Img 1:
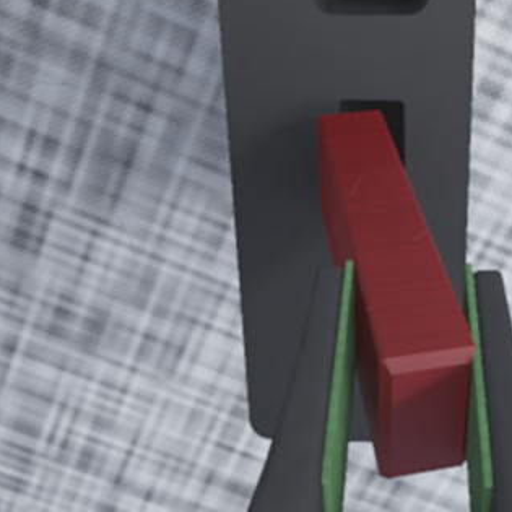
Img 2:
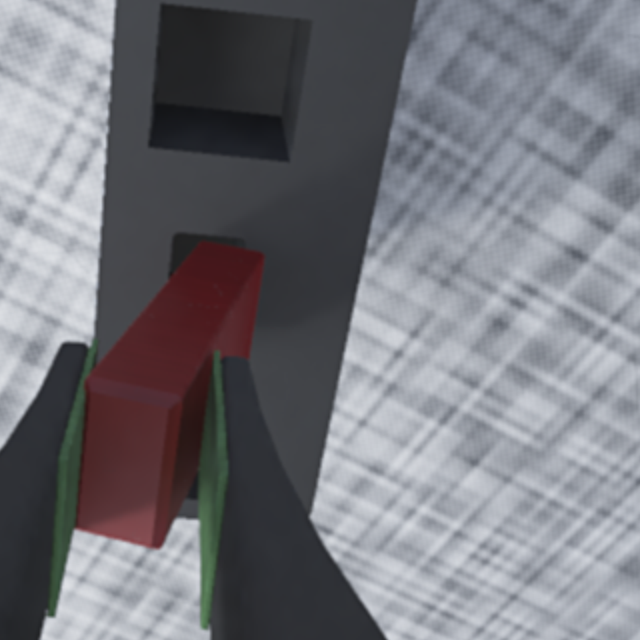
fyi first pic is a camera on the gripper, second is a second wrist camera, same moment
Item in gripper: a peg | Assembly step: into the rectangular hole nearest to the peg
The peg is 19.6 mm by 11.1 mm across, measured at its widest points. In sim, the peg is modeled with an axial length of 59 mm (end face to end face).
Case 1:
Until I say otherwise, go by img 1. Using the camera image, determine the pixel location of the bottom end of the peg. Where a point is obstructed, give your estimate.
(349, 157)
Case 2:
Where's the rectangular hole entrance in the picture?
(371, 153)
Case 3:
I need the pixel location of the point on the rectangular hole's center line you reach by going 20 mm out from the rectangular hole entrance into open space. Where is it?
(365, 201)
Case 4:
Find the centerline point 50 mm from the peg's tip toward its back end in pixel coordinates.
(411, 366)
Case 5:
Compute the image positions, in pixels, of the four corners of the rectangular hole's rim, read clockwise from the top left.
(338, 100), (403, 101), (403, 203), (340, 202)
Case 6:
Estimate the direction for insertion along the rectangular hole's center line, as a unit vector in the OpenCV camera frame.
[0.03, -0.33, 0.94]
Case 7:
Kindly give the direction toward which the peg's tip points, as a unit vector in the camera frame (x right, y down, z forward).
[-0.20, -0.47, 0.86]
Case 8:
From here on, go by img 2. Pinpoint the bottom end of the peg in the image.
(225, 299)
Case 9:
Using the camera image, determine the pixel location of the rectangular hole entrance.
(203, 289)
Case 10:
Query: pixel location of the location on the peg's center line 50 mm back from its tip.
(143, 434)
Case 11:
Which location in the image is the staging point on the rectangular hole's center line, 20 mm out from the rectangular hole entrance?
(201, 353)
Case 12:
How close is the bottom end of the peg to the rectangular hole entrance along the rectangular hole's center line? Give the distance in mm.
2.5 mm
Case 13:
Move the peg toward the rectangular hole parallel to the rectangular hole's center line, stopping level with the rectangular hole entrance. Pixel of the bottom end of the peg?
(225, 292)
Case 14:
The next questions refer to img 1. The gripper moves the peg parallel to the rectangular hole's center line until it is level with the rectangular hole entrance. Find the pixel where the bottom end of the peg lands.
(350, 152)
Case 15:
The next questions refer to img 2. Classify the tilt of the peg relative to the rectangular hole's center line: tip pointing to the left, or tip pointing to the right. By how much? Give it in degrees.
right, 12°
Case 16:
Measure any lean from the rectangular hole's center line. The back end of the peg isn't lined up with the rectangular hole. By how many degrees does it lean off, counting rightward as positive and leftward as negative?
-12°
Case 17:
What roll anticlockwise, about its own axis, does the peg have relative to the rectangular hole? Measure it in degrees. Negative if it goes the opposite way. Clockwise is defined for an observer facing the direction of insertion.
0
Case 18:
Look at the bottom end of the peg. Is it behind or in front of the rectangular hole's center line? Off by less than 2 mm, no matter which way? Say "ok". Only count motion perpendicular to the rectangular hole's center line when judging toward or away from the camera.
ok
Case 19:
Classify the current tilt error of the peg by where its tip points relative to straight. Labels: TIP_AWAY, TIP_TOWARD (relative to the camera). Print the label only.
TIP_AWAY
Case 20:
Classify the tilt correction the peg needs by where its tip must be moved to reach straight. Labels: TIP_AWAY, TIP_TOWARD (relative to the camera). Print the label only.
TIP_TOWARD
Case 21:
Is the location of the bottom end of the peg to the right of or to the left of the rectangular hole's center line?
right
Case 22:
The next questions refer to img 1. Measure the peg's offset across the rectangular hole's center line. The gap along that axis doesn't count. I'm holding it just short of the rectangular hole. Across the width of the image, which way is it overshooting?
To the left.
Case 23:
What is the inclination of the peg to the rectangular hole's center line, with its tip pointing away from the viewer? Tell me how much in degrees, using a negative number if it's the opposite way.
-7
